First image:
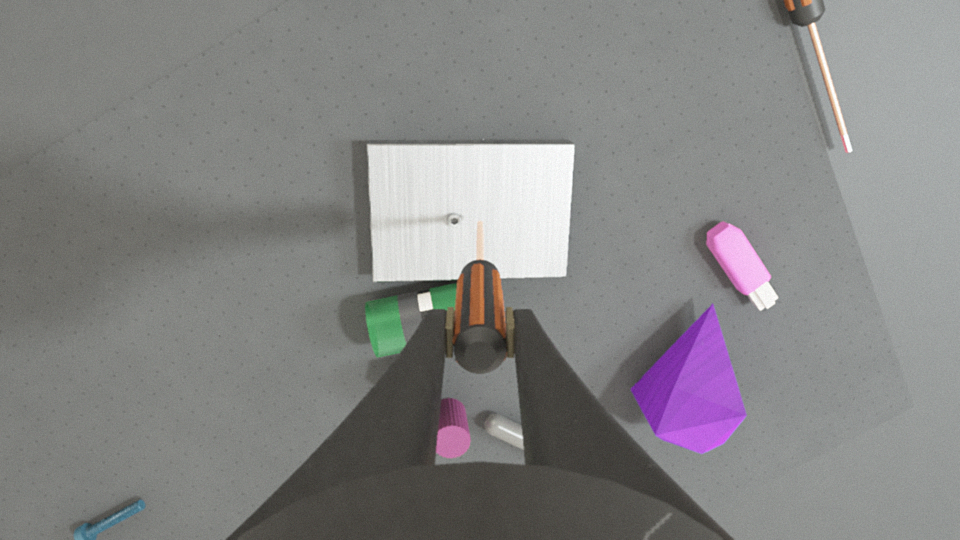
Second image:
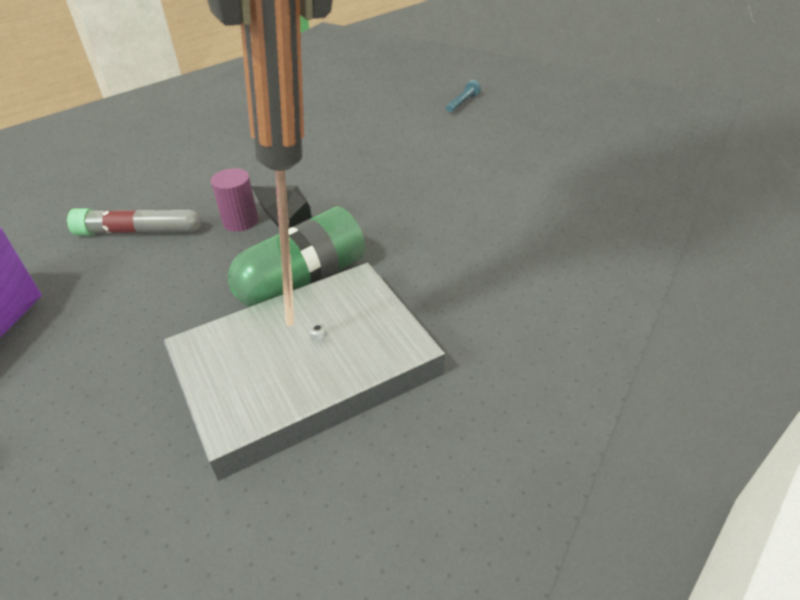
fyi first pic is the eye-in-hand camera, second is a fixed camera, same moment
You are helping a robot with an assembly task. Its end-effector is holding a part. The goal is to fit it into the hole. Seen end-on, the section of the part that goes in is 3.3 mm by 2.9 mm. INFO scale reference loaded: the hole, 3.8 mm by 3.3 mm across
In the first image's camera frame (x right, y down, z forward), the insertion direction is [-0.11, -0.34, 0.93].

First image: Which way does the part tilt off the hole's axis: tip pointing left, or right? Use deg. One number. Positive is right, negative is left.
6.2

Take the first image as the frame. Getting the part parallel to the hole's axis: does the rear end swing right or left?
Right

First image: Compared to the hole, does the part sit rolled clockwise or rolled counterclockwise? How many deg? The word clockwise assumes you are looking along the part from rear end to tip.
Unclear from this view: probably between 20.0° clockwise and 16.0° counterclockwise. A closer look or another angle would help.

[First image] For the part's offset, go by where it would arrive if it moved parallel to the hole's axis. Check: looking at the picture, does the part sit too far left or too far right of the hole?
Too far right

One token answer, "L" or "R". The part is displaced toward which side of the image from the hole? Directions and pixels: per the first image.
R

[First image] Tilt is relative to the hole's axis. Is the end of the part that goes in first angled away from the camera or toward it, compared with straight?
away

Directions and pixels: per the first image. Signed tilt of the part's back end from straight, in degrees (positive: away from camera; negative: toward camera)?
-2.1°
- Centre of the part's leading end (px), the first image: [480, 223]
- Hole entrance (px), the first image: [454, 221]
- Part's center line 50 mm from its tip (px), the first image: [480, 257]
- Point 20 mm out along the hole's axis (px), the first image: [457, 233]
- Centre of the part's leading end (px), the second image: [290, 324]
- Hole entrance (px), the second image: [317, 327]
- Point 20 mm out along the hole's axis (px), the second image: [311, 292]
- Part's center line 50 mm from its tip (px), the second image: [283, 217]
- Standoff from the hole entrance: 9 mm
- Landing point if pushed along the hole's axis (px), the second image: [293, 340]
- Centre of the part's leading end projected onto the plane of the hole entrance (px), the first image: [477, 218]

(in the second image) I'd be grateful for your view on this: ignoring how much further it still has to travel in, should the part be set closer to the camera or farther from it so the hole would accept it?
farther

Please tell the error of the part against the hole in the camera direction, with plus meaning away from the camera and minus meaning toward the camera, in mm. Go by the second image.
-4 mm
